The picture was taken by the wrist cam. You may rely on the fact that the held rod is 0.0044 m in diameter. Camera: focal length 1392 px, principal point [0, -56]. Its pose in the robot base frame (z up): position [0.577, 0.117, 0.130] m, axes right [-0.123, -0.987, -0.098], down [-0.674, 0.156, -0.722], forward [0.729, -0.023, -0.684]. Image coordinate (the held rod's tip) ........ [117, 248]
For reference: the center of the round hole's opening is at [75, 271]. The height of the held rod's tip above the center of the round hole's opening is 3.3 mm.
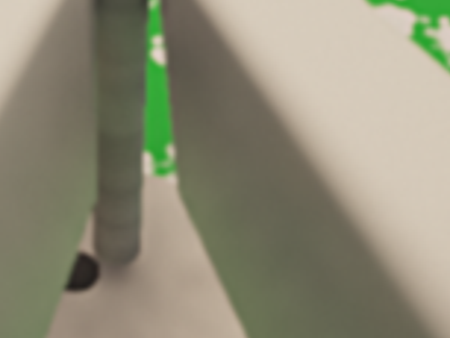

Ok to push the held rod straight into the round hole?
Not yet. Tilt the held rod's top 3° left and 4° toward the camera, pivoting on its tip. Move the held rod 4 mm left. Then push it straight in.

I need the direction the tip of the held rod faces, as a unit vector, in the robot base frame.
[-0.06, 0.06, -1.00]

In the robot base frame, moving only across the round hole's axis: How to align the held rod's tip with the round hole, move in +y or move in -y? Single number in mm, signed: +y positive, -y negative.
4

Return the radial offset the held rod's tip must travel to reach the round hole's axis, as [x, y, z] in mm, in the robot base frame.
[0.5, 4.0, 0.0]

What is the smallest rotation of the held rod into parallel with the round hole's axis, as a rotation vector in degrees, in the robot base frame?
[-4, -4, 0]

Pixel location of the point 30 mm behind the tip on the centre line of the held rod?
[121, 5]

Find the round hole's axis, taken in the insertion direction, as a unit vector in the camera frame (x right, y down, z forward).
[0.10, 0.72, 0.68]

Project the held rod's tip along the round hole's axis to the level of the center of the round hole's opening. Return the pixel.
[118, 268]

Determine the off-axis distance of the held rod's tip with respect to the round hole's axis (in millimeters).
4 mm
